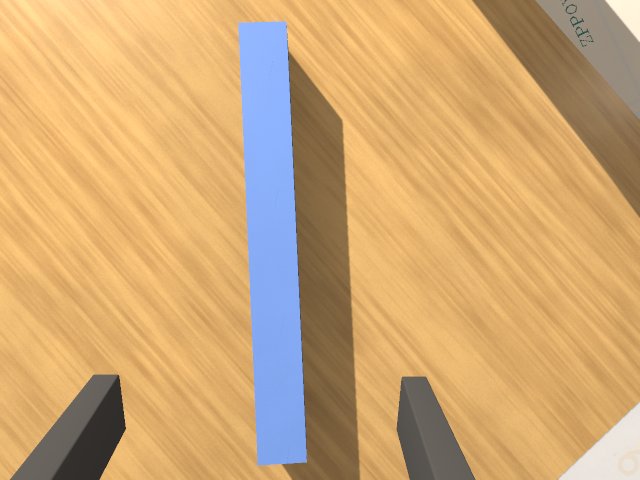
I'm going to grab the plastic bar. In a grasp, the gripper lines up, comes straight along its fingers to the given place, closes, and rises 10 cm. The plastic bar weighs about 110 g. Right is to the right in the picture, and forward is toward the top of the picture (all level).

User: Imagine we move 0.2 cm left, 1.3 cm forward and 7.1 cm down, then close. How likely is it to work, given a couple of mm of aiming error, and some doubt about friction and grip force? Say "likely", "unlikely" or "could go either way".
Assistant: unlikely

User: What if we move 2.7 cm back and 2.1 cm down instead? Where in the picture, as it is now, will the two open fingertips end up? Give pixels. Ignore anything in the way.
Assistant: (147, 472) and (385, 471)

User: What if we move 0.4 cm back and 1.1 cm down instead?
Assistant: (137, 402) and (390, 403)

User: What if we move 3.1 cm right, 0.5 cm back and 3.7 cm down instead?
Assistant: (254, 381) and (465, 383)
